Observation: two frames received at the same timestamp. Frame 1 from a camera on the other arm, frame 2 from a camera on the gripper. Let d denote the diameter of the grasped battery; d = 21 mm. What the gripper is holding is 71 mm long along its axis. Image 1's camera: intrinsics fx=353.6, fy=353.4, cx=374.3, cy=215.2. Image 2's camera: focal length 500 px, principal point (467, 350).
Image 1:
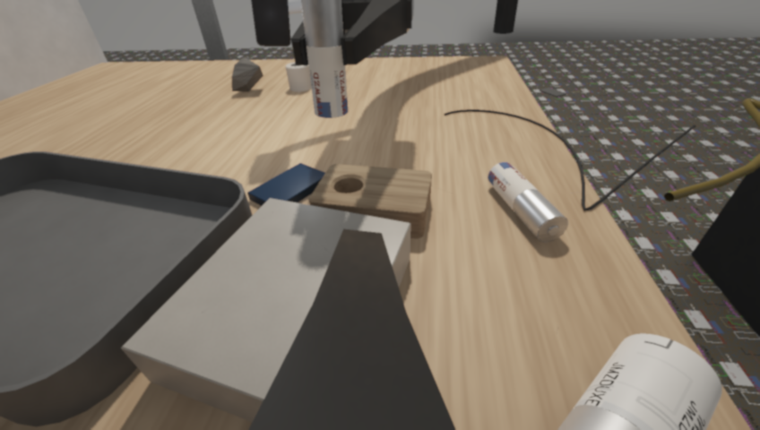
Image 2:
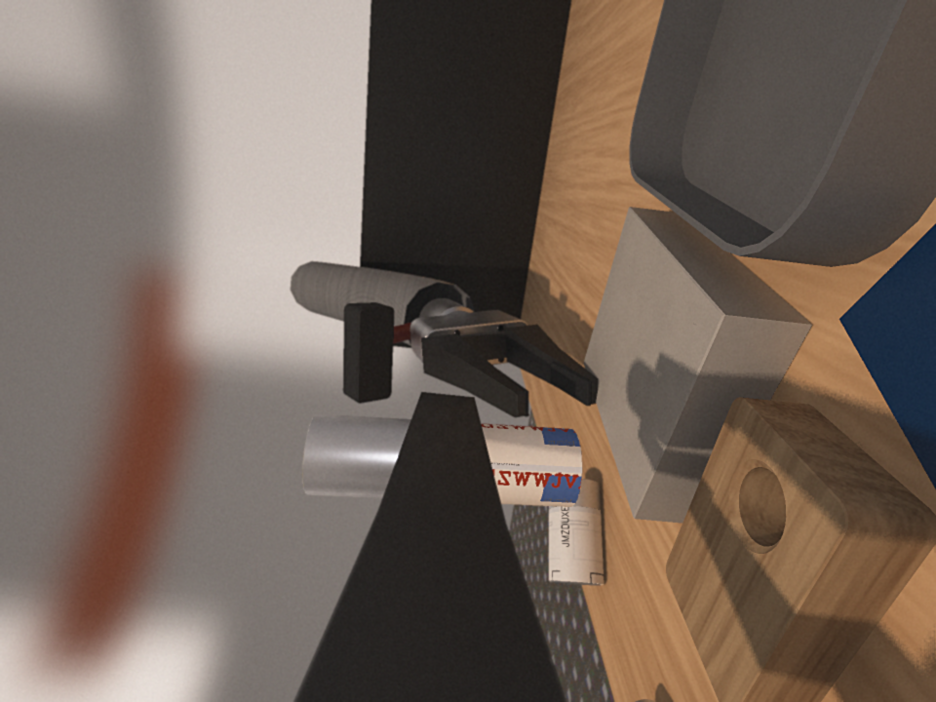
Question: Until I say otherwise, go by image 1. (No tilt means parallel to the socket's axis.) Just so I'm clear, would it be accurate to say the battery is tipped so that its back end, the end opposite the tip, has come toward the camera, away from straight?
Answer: No

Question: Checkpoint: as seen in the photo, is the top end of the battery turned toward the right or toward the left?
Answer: right

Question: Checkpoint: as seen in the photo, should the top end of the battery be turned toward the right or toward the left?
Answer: left

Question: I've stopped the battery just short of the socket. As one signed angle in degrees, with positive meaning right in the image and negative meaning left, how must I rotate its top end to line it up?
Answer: -2°

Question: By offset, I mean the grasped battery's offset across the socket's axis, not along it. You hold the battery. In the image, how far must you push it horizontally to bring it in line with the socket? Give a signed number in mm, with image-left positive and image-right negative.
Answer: -5.7 mm

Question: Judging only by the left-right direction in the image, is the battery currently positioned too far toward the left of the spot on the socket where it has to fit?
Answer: Yes

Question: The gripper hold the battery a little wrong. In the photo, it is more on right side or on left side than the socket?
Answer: Left side
